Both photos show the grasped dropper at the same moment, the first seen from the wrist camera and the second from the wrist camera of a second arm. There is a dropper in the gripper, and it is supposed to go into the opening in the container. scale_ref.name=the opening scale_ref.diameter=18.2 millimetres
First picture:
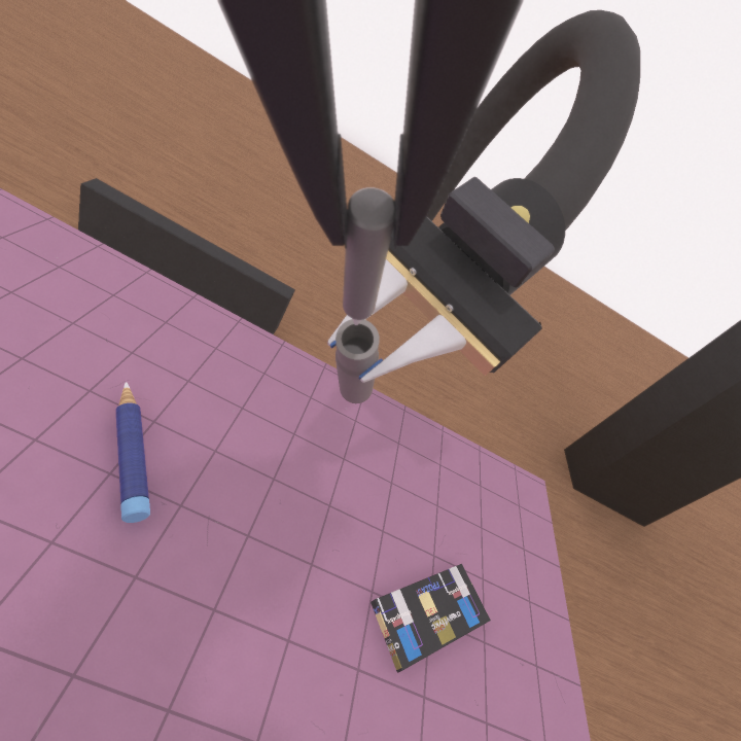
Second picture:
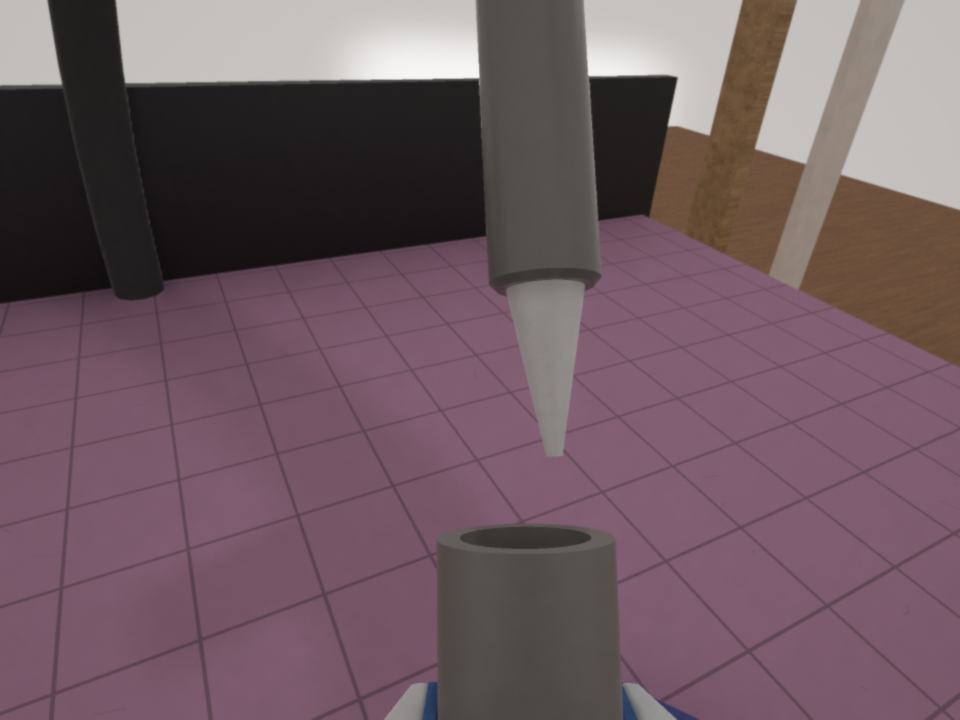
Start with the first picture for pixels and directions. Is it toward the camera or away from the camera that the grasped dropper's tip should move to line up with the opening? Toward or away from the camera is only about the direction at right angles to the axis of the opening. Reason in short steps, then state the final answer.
The first picture: tip at (356, 323), opening at (357, 338)
The second picture: tip at (554, 455), opening at (525, 536)
Let g be the gap along the axis, d the offset away from the first picture's camera, and s the offset to the right in the first picture
s ≈ -0.8 mm
In the first picture it looks 8.2 mm out along the axis: 0.34 g + 0.94 d = 8.2
In the second picture it looks 10.6 mm out along the axis: 0.99 g - 0.1 d - 0.13 s = 10.6
Solving: g = 11.1 mm, d = 4.7 mm
Answer: Toward
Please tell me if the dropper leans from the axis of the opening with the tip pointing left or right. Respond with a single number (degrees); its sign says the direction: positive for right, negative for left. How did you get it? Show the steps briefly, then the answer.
Tip at (356, 323)
50 mm back along its center line: (362, 279)
If it were straight, that would be at (357, 279)
The difference has a component of 5.3 px right
At about 2.35 px/mm, that's 5.3 / 2.35 = 2.3 mm
Its rear end leans asin(2.3 / 50) = 3° that way, so its tip points left
Answer: -3
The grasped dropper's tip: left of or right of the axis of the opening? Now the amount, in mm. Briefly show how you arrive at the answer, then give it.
Tip at (356, 323), opening at (357, 338)
Gap along the axis ≈ 11.1 mm
Pushed straight in, it lands at (356, 330)
Its miss has a component of 1.5 px left
Scale that way ≈ 1.78 px/mm
Offset = 1.5 / 1.78 = 0.8 mm
Answer: 0.8 mm left
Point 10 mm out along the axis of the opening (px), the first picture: (357, 332)
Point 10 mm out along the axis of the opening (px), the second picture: (523, 463)
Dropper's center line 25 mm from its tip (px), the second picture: (544, 276)
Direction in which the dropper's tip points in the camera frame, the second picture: [0.05, 0.99, -0.09]
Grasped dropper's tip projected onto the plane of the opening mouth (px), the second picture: (556, 539)
